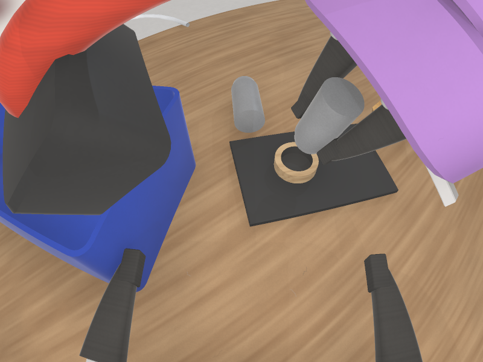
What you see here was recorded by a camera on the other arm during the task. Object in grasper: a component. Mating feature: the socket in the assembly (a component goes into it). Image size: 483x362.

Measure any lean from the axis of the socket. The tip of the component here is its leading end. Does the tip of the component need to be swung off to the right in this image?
Yes.
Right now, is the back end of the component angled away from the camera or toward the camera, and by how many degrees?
Toward the camera, 14 degrees
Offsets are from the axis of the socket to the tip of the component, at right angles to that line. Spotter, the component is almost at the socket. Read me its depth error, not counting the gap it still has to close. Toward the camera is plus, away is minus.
-4.2 mm
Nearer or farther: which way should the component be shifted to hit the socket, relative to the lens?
Nearer
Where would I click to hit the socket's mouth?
(296, 158)
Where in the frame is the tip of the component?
(308, 140)
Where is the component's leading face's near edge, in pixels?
(305, 152)
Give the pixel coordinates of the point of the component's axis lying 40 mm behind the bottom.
(337, 103)
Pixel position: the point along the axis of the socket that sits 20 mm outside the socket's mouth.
(301, 135)
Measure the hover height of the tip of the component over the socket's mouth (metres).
0.0136 m
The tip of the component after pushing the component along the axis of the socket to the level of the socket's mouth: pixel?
(305, 155)
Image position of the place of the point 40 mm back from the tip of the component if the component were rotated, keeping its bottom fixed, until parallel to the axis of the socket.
(321, 84)
